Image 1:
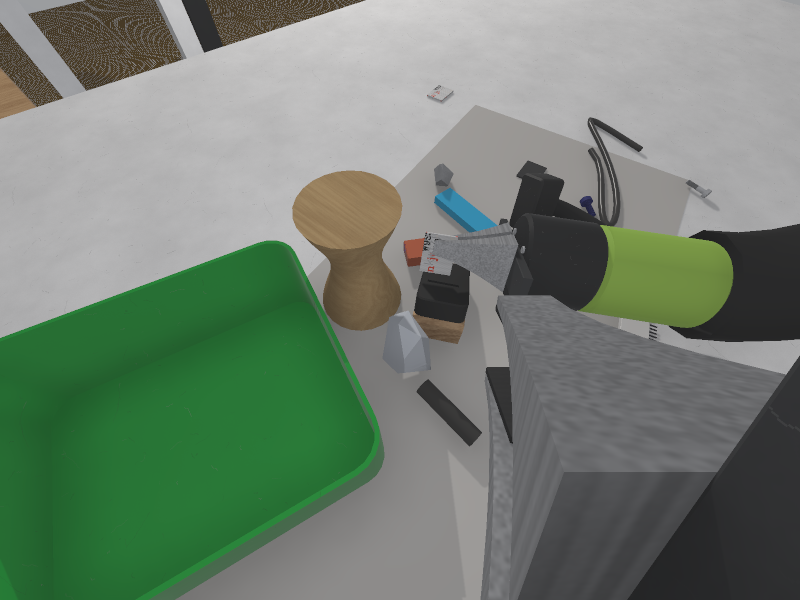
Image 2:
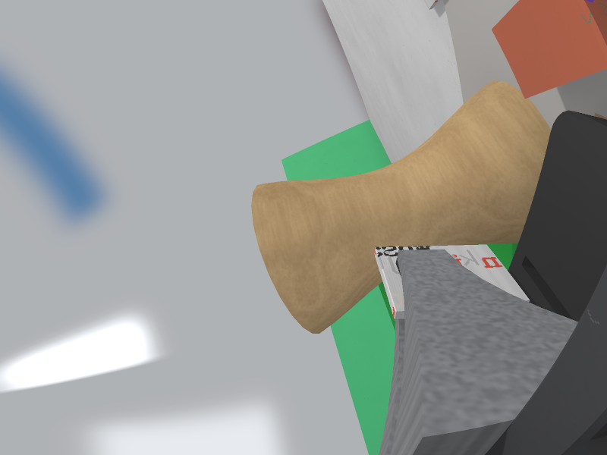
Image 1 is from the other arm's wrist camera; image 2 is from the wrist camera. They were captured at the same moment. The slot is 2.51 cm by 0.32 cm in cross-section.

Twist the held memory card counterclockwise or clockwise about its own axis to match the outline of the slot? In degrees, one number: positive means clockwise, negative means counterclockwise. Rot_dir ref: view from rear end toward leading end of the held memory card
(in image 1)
+3
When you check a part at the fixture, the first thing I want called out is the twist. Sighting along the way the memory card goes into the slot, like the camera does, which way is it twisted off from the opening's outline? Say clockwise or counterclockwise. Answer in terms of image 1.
counterclockwise
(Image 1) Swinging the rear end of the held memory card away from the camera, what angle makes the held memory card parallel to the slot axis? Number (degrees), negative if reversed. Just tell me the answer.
0
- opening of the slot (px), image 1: [443, 283]
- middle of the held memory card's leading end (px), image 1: [434, 272]
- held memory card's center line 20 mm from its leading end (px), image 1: [439, 249]
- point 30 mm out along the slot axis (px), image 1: [450, 248]
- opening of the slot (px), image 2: [546, 291]
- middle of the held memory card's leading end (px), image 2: [505, 273]
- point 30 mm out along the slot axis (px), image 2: [437, 300]
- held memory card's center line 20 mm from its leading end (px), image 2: [433, 277]
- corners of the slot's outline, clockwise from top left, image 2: [525, 255], [575, 323], [568, 333], [521, 265]
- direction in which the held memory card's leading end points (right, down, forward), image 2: [1.00, -0.01, -0.01]
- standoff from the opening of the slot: 8.1 mm
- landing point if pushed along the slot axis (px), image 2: [530, 271]
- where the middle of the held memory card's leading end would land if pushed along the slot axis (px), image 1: [433, 281]
